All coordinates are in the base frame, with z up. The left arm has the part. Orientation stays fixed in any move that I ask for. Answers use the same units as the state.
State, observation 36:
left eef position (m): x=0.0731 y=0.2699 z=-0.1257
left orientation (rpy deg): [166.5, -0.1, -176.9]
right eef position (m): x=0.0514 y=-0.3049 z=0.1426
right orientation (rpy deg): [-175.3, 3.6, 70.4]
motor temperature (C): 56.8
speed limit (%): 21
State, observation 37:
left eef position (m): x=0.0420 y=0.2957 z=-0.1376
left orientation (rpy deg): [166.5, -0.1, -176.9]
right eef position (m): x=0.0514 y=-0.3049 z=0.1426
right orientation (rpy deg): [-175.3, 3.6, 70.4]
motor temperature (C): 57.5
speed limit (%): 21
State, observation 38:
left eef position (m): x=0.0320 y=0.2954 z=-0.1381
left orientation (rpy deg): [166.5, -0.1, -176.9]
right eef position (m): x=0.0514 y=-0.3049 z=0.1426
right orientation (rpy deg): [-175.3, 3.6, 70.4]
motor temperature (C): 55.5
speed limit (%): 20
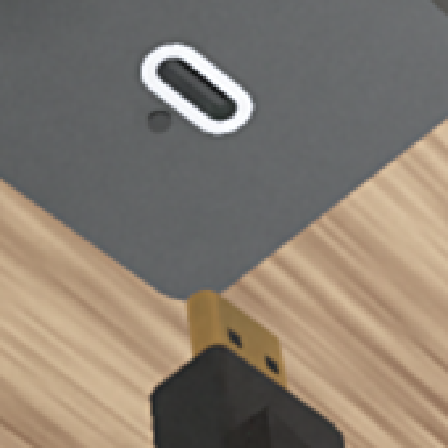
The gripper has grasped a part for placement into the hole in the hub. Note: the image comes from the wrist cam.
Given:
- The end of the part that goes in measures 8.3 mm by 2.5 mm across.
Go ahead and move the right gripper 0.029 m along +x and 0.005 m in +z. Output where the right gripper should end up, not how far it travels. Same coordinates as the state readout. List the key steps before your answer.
Now at x=0.0514 y=-0.3049 z=0.1426
Move by x=0.0290 y=0.0000 z=0.0050
x: 0.0514 + 0.0290 = 0.0804
y: -0.3049 + 0.0000 = -0.3049
z: 0.1426 + 0.0050 = 0.1476
So: x=0.0804 y=-0.3049 z=0.1476
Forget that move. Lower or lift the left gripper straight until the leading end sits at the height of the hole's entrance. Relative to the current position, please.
x=0.0000 y=0.0000 z=-0.0236
